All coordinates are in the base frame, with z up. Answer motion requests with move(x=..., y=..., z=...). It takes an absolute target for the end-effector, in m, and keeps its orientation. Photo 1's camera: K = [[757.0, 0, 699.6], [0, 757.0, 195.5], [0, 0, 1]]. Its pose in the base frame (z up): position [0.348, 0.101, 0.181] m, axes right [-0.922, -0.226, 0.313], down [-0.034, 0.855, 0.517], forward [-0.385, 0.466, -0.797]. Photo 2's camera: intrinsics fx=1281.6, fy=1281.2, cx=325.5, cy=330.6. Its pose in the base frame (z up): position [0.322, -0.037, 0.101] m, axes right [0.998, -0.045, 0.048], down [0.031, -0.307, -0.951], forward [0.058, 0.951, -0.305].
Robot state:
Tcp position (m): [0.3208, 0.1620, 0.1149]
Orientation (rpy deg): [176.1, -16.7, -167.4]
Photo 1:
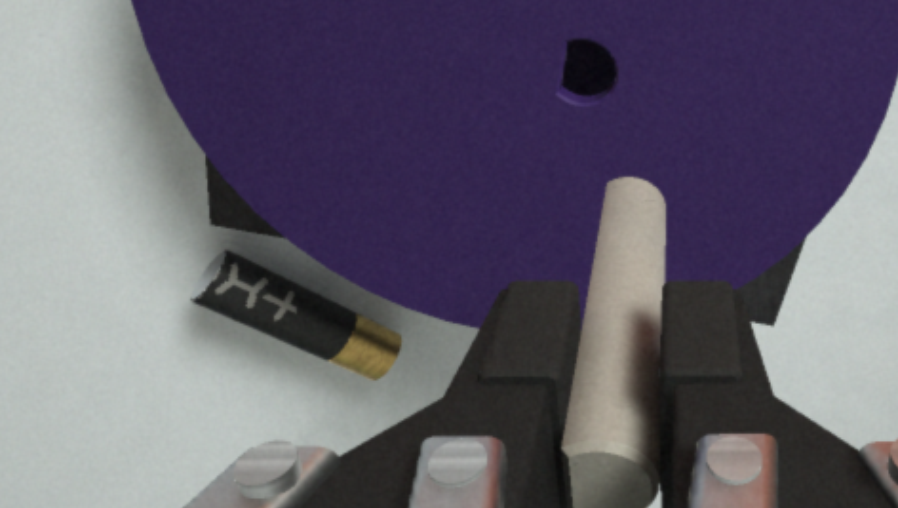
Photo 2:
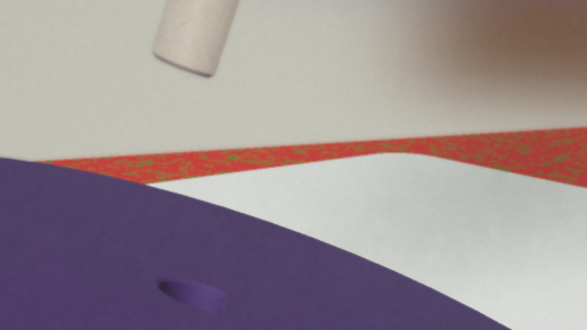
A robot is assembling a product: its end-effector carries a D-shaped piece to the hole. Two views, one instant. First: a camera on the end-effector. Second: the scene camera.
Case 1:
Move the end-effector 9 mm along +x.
move(x=0.3298, y=0.1620, z=0.1149)
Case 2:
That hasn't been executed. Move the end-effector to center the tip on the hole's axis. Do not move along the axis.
move(x=0.3330, y=0.1524, z=0.1111)
